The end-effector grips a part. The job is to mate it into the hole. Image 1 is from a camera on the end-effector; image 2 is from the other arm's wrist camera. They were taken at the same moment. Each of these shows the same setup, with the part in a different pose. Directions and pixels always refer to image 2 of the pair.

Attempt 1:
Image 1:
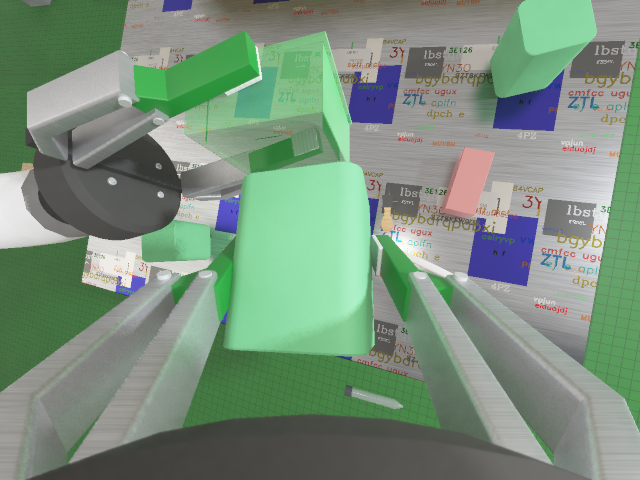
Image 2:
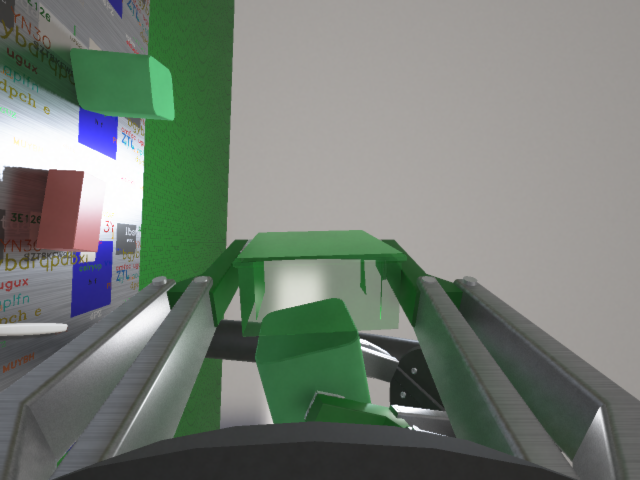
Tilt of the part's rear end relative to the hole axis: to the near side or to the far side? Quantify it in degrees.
2.4° to the far side
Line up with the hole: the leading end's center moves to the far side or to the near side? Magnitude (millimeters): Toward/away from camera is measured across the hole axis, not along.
16 mm to the near side
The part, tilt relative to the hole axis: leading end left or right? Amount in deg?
10.5° left
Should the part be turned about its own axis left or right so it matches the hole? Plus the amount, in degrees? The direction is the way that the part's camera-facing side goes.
1.1° left
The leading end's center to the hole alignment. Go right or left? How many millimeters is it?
7 mm right
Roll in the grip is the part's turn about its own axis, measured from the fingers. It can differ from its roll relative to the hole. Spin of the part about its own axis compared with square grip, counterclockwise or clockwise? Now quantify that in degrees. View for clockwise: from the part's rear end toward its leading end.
15.7° counterclockwise

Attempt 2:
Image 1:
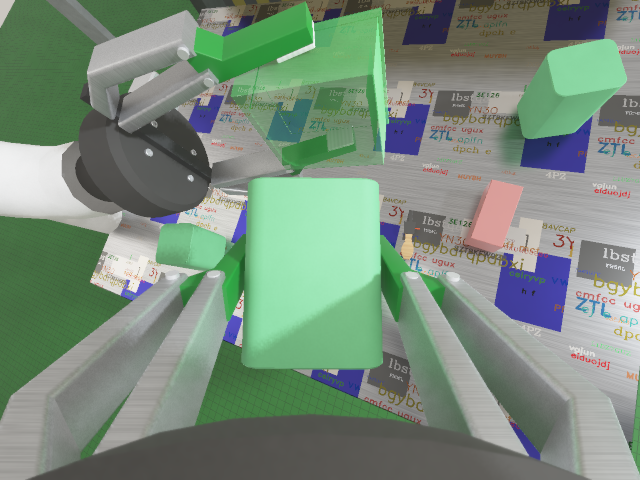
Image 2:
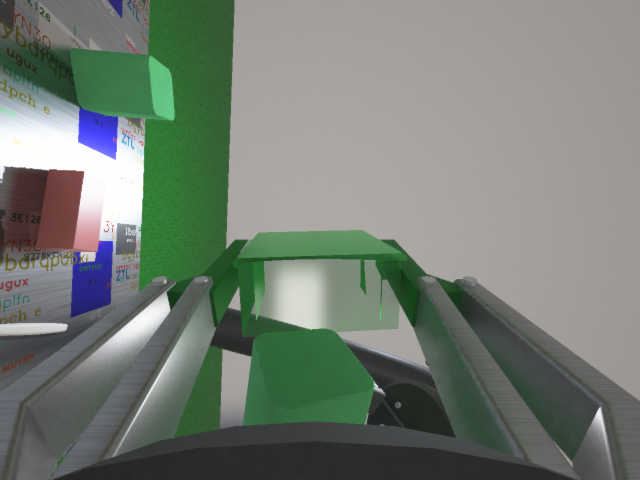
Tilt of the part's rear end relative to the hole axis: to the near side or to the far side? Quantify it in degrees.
3.0° to the far side
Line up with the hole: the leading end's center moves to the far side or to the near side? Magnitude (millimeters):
1 mm to the near side
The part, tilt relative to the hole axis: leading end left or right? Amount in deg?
10.2° right
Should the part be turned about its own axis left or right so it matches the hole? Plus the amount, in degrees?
18.3° left
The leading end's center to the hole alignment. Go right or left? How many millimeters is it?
3 mm right
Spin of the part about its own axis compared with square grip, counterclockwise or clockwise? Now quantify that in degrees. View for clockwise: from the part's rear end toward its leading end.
0.0°

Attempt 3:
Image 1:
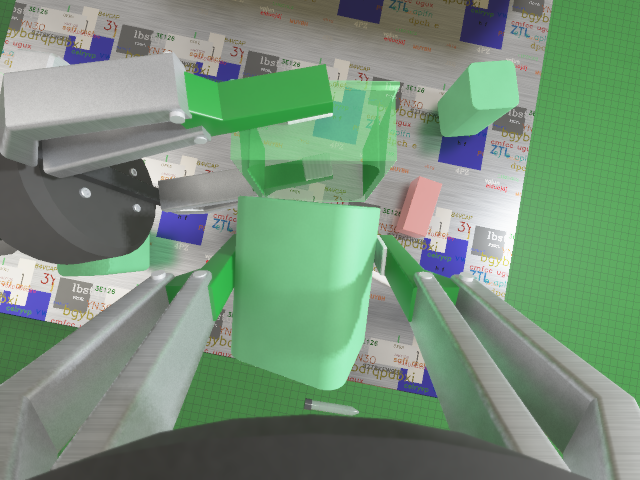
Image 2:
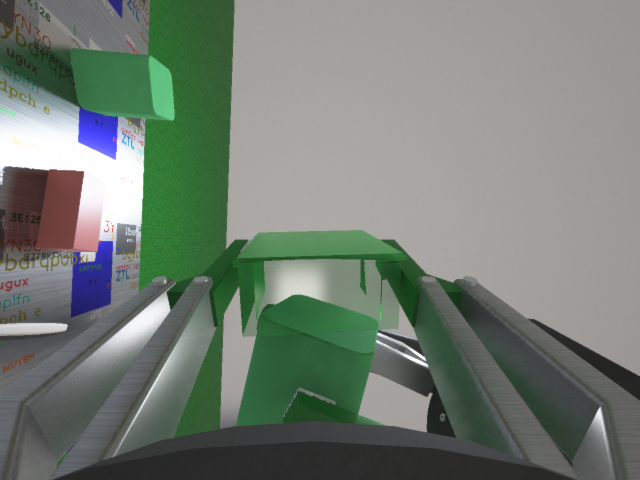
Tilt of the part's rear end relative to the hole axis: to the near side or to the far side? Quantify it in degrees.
6.2° to the near side
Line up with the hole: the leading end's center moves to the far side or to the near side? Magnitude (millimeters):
1 mm to the near side
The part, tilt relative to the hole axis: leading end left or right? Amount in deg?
14.1° right
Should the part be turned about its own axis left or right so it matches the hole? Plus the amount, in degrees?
21.7° right
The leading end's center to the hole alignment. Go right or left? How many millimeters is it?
5 mm left
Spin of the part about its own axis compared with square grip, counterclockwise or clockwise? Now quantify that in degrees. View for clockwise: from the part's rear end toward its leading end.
22.3° counterclockwise

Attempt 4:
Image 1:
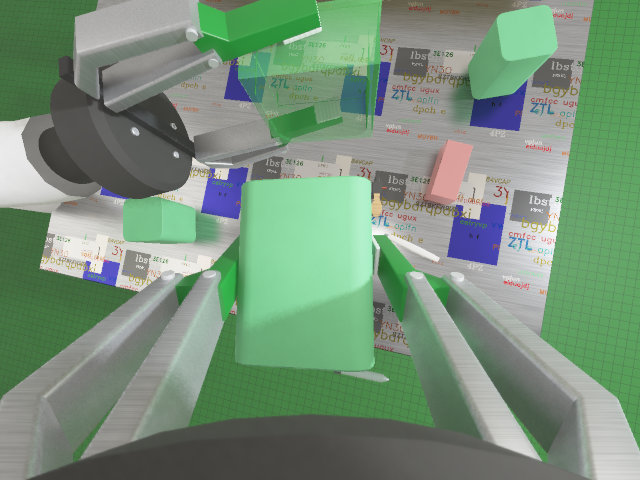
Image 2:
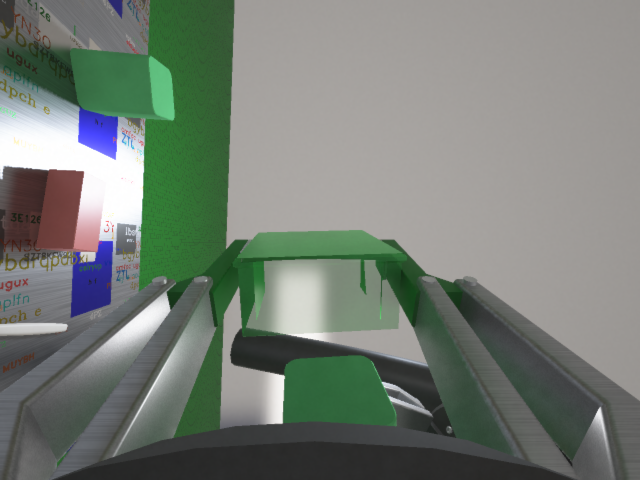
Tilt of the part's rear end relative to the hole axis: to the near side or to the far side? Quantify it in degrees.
0.0°
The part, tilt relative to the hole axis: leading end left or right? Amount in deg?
0.0°
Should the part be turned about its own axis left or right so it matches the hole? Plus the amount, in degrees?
0.3° left
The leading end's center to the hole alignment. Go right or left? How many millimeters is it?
10 mm left
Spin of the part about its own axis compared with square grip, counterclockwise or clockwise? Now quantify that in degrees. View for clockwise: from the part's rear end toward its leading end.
8.9° counterclockwise

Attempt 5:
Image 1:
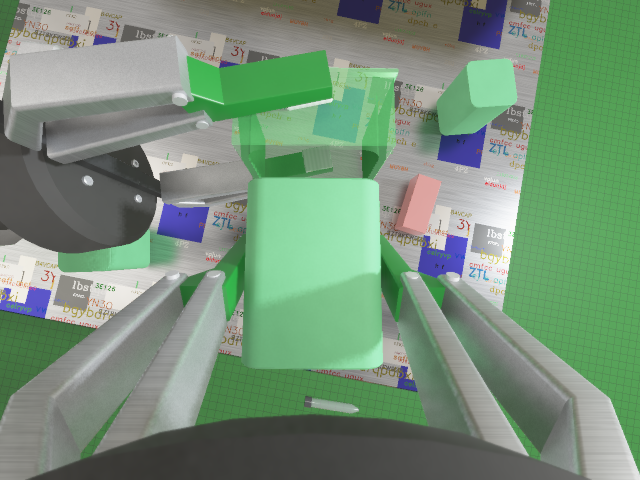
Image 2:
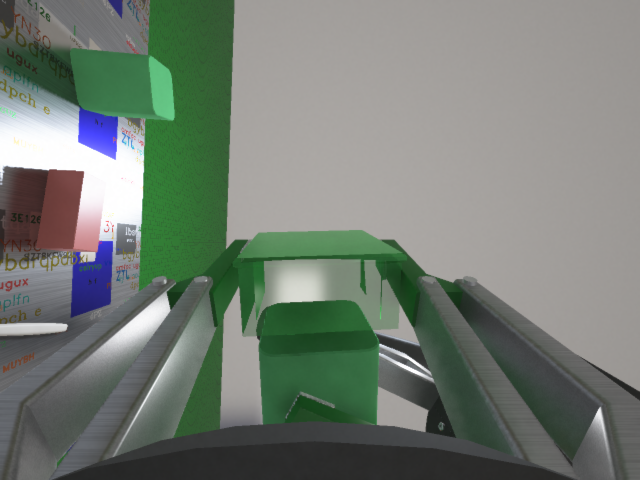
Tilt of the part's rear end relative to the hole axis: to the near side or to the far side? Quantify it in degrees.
0.0°
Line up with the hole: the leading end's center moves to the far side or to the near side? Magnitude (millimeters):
0 mm
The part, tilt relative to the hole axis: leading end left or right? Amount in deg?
0.0°
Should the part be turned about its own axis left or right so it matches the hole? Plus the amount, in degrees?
0.0°
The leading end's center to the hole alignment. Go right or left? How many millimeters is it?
0 mm
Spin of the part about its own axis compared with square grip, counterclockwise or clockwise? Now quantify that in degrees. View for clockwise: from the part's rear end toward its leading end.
0.0°
